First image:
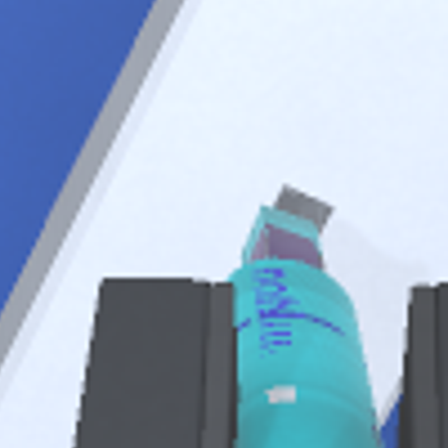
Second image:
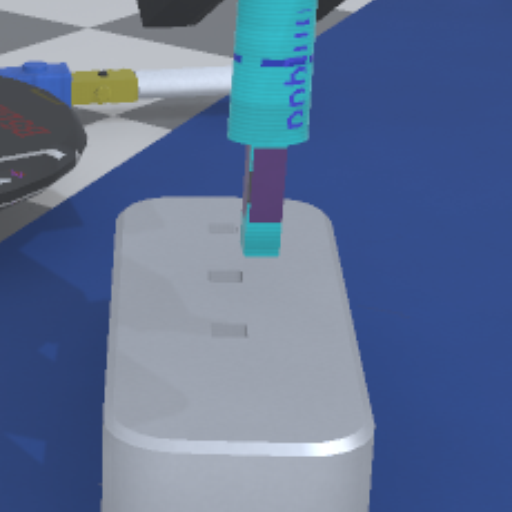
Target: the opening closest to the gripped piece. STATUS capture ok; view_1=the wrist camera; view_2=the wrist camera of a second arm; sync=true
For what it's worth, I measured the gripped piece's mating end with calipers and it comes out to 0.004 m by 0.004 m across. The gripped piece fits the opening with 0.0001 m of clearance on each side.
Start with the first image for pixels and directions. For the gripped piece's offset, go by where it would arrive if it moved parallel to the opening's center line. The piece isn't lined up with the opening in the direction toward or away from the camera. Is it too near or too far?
Too near

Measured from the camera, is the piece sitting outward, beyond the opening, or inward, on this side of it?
Inward

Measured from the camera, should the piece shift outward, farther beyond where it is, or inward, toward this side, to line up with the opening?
Outward

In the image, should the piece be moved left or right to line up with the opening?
Right
